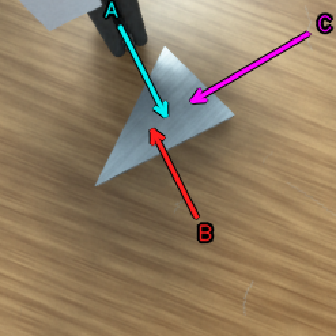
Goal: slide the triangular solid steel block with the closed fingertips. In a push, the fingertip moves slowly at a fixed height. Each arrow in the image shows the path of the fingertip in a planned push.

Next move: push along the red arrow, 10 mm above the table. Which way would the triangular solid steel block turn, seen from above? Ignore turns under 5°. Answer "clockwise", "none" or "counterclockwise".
clockwise

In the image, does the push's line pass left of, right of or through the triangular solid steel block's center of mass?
Left of it

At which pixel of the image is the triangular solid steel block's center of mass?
(165, 117)

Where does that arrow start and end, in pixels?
From (196, 216) to (152, 130)
